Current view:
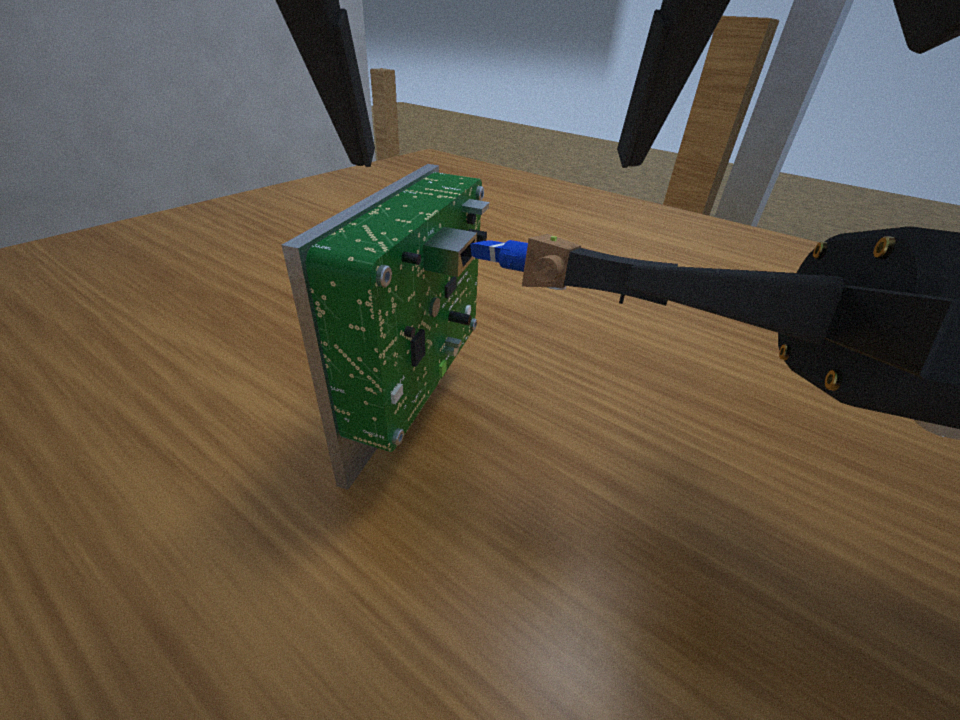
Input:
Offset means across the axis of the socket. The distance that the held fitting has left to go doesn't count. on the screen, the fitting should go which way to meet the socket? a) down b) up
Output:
a
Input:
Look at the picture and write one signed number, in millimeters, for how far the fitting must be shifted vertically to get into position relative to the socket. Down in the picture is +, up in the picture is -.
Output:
+2.4 mm
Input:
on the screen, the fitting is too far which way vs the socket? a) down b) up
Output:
b
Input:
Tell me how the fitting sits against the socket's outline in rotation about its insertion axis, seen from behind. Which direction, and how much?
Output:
Clockwise, 15 degrees
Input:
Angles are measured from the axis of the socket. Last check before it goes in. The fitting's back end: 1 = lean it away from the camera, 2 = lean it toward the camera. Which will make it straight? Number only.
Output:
1
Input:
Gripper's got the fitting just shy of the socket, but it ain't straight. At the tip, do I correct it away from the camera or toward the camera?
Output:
Toward
